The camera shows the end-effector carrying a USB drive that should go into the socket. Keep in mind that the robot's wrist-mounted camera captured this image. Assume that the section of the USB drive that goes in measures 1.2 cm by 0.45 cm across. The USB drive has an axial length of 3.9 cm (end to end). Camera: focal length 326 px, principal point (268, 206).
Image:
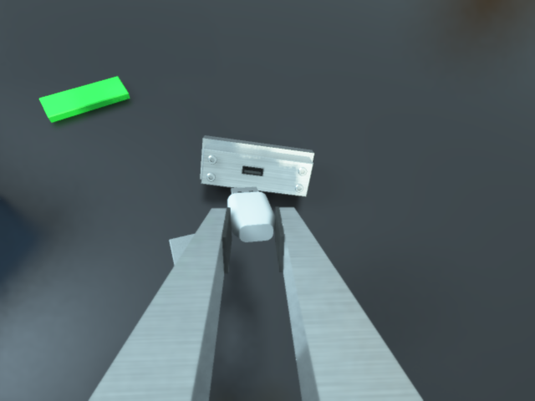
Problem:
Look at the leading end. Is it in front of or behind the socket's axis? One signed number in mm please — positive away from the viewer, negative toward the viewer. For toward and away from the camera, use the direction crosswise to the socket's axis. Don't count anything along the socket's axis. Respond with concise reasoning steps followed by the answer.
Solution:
Leading end at (244, 191), socket at (252, 171)
Gap along the axis ≈ 37.0 mm
Pushed straight in, it lands at (245, 167)
Its miss has a component of 3.1 px toward the viewer
Scale that way ≈ 1.66 px/mm
Offset = 3.1 / 1.66 = 1.9 mm
Answer: -1.9
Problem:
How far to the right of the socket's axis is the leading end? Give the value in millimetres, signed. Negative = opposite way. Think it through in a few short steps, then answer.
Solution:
Leading end at (244, 191), socket at (252, 171)
Gap along the axis ≈ 37.0 mm
Pushed straight in, it lands at (245, 167)
Its miss has a component of 7.4 px to the left
Scale that way ≈ 1.74 px/mm
Offset = 7.4 / 1.74 = 4.3 mm
Answer: -4.3
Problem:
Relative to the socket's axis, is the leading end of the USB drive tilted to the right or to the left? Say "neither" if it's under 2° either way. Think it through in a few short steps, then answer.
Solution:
Leading end at (244, 191)
30 mm back along its center line: (252, 221)
If it were straight, that would be at (242, 220)
The difference has a component of 10.6 px to the right
At about 2.57 px/mm, that's 10.6 / 2.57 = 4.1 mm
Its rear end leans asin(4.1 / 30) = 8° that way, so its leading end points to the left
Answer: left
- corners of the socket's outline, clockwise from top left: (242, 165), (264, 168), (262, 176), (241, 173)
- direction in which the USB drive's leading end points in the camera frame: [-0.18, -0.43, 0.89]
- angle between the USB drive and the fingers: 8°
